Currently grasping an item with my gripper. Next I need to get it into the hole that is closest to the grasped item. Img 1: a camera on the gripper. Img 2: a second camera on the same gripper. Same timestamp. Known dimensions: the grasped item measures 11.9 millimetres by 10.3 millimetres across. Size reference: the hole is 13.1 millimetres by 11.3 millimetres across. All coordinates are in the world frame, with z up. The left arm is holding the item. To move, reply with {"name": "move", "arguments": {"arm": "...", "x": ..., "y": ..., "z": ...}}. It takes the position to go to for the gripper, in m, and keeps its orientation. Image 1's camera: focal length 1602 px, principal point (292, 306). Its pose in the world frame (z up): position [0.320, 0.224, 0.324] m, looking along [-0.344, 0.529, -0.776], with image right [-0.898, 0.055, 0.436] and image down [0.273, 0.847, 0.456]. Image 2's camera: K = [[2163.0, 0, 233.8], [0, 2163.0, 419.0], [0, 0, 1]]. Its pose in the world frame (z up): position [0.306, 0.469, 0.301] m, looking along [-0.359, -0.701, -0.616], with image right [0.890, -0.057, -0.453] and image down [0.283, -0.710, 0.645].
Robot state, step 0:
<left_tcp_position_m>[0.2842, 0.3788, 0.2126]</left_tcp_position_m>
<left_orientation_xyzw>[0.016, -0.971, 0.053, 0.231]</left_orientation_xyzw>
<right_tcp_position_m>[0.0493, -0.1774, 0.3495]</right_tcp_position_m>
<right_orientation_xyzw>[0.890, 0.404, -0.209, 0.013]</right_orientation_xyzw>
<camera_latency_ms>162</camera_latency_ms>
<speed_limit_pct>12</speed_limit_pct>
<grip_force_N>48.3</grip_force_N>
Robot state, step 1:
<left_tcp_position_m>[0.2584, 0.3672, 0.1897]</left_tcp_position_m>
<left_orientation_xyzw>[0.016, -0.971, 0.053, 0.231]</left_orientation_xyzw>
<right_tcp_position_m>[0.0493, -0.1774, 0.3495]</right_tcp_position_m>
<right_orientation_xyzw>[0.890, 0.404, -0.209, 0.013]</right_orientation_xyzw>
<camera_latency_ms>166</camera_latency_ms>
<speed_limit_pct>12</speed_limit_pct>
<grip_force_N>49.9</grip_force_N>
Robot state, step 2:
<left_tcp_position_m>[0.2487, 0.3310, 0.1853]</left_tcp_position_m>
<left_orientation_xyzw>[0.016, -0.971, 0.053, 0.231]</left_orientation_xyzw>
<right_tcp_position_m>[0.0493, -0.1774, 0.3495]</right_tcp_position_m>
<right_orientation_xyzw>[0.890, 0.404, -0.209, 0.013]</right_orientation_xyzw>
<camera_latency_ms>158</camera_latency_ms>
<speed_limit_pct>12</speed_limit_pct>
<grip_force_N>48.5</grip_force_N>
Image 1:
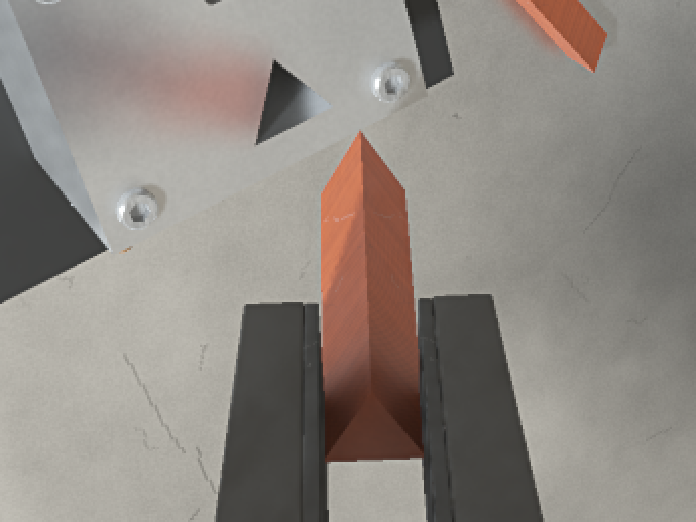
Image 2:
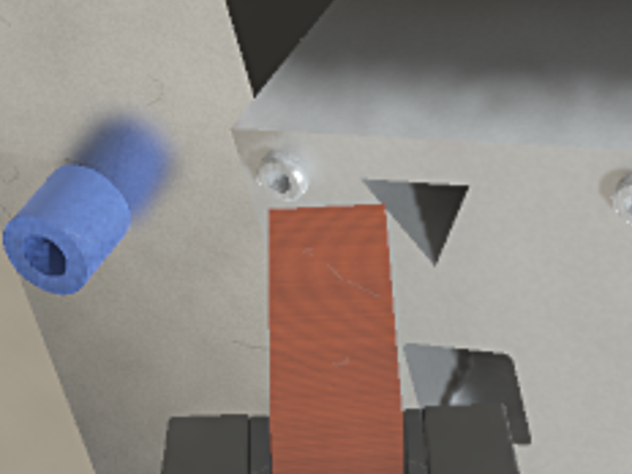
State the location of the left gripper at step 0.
[0.2842, 0.3788, 0.2126]

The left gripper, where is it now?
[0.2487, 0.3310, 0.1853]

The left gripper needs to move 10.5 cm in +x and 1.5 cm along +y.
{"name": "move", "arguments": {"arm": "left", "x": 0.3537, "y": 0.3460, "z": 0.1853}}
